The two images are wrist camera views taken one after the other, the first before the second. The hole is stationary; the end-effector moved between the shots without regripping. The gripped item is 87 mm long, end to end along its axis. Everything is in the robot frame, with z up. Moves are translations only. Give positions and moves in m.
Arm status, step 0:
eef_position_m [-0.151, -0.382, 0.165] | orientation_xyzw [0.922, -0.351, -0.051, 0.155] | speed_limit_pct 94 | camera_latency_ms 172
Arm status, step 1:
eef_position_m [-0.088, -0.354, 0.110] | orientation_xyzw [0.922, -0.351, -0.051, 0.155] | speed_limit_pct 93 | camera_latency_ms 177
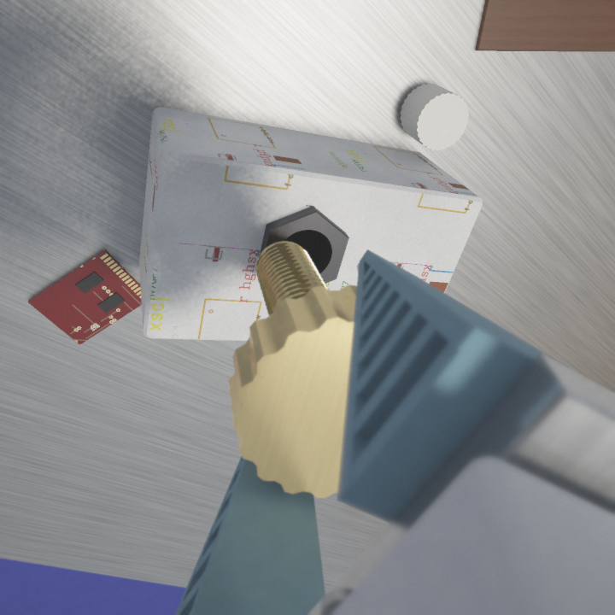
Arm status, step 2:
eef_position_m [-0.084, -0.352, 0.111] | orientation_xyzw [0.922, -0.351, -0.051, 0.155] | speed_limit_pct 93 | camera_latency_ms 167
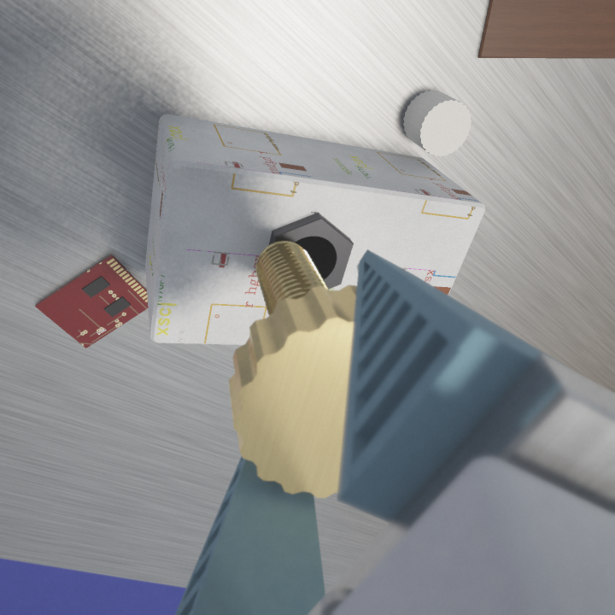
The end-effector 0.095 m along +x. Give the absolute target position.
[0.011, -0.352, 0.111]

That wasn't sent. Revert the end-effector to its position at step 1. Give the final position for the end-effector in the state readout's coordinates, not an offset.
[-0.088, -0.354, 0.110]
